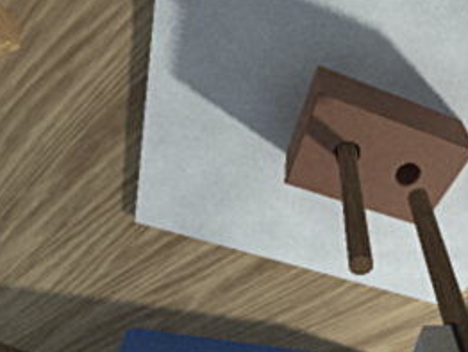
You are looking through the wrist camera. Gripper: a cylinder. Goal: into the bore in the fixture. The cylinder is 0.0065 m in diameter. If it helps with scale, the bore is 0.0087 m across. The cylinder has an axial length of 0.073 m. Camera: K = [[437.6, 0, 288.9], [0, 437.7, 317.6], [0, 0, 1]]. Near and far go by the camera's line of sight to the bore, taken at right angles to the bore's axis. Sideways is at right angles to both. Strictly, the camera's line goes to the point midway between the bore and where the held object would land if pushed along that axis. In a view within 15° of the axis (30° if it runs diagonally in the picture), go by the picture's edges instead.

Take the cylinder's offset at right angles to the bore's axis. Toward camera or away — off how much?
3 mm toward the camera.

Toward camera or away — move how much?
3 mm away from the camera.

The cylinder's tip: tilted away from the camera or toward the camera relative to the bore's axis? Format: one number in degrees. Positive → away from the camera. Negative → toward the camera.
-2

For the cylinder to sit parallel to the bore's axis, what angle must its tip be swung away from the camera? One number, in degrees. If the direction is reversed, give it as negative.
2

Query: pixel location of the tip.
(417, 196)

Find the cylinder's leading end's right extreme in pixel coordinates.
(427, 193)

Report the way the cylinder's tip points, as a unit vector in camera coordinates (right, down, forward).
[0.00, -0.77, 0.64]

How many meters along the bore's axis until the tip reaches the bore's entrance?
0.018 m

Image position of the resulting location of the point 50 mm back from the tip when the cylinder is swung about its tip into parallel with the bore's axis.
(451, 309)

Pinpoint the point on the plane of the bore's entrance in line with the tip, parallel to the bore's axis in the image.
(408, 167)
